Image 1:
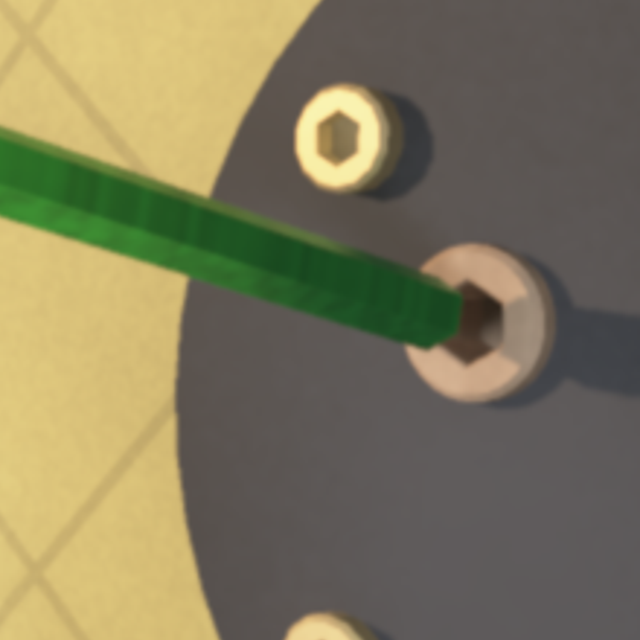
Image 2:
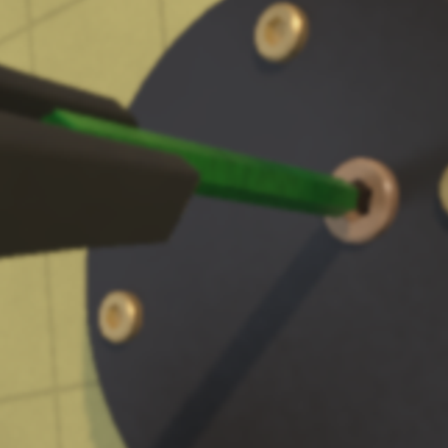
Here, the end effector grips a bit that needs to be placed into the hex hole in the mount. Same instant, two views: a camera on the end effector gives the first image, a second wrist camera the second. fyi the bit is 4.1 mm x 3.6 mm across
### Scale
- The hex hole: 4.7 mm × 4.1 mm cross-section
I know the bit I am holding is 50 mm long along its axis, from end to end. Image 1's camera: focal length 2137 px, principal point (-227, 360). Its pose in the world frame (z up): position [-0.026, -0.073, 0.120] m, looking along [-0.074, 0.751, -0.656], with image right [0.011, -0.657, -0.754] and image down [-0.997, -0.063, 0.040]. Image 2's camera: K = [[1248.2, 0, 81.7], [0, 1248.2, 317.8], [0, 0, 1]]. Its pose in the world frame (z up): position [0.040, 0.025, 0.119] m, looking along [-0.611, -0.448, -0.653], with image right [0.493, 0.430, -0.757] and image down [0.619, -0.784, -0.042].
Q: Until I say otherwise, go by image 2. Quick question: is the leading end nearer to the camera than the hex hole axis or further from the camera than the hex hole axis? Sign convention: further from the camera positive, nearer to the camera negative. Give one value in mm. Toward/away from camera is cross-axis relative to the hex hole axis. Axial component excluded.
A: -0.5

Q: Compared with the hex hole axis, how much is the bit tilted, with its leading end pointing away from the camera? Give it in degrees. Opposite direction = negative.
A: +15.3

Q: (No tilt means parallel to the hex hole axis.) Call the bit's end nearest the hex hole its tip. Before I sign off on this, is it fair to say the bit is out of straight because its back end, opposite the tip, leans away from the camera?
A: No
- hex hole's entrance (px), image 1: (467, 323)
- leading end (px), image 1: (436, 315)
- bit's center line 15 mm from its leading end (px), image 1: (244, 252)
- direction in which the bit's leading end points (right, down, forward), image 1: [0.81, 0.20, 0.55]
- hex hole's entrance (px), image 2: (354, 200)
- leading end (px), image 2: (340, 198)
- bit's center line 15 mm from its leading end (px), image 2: (276, 185)
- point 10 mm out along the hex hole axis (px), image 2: (290, 189)
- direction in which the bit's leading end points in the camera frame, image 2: [0.56, 0.00, 0.83]
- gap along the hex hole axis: 2.9 mm
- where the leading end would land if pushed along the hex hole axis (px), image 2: (358, 201)
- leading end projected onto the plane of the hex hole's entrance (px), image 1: (464, 314)

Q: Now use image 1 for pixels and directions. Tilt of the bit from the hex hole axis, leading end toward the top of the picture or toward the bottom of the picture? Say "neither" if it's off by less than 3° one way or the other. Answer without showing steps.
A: down

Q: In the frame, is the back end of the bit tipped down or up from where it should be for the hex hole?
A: up
